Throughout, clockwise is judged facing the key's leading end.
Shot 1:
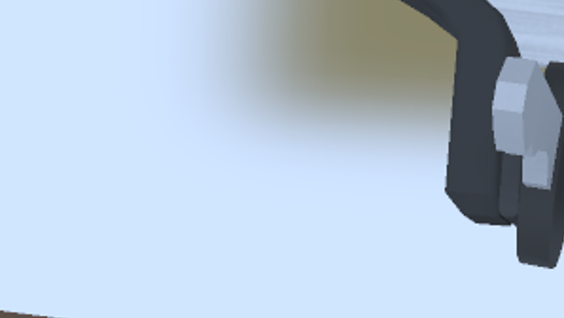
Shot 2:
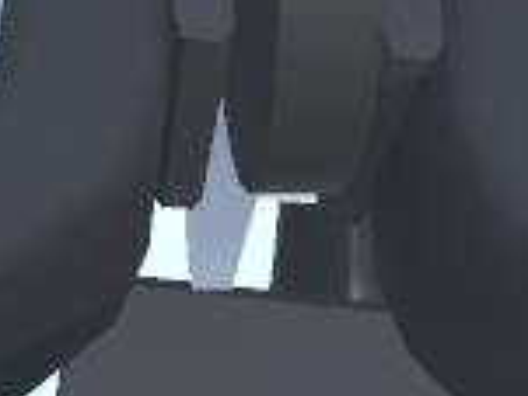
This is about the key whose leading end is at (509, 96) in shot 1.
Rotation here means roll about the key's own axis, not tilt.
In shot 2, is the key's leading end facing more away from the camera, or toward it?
away
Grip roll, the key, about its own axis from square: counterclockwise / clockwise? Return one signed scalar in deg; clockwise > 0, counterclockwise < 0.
5
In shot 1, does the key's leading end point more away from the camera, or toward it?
toward
